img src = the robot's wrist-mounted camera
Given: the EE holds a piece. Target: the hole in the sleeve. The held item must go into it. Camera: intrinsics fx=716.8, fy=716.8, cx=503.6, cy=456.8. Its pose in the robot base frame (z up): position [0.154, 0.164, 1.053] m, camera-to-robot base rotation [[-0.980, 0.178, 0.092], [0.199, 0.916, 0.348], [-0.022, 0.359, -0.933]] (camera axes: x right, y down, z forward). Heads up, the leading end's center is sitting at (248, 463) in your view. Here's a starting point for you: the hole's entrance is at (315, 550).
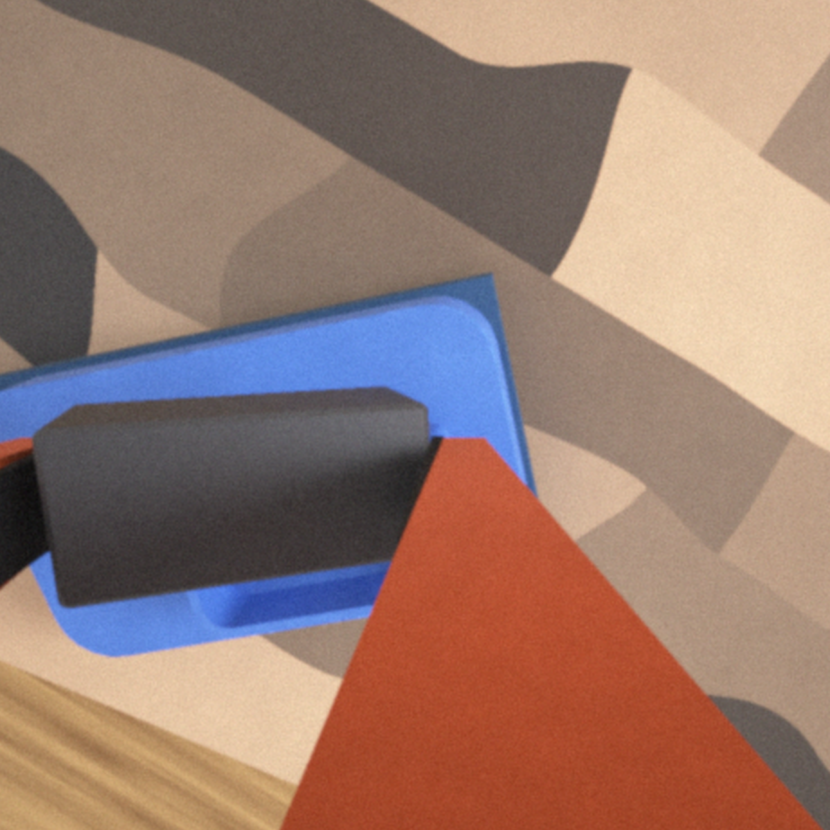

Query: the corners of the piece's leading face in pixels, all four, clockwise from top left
(75, 408), (386, 389), (392, 508), (95, 544)
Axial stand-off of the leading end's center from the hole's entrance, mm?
18.6 mm
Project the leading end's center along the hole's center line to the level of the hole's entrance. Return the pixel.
(284, 425)
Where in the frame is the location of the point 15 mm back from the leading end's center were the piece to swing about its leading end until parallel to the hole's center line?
(209, 503)
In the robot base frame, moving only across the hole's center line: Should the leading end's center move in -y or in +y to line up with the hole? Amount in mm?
25.6 mm +y
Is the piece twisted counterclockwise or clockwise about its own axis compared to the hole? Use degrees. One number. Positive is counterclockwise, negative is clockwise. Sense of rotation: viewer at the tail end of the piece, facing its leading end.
-12
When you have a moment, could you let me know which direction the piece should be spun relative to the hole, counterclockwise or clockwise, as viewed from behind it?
Counterclockwise
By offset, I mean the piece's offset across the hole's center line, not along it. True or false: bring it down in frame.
True
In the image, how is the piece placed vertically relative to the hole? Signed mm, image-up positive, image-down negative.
+25.5 mm
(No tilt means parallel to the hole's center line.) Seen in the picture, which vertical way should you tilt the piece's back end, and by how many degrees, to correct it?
Down, 9°
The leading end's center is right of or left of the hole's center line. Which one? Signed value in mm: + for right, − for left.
-3.2
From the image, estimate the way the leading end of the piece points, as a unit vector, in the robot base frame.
[0.41, 0.07, -0.91]
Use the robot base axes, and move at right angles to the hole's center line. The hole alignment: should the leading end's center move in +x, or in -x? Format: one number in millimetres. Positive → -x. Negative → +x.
-1.9
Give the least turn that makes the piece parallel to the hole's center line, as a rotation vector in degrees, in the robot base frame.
[-4, 24, 0]
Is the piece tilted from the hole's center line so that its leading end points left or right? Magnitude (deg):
23° left
